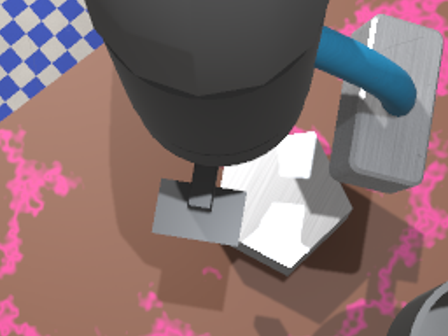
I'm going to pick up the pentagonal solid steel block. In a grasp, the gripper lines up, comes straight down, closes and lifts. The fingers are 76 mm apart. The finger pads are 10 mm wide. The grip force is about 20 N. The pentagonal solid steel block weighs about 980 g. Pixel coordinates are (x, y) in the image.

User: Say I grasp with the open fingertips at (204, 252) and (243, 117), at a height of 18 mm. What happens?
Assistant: It slips out of the fingers as they lift.
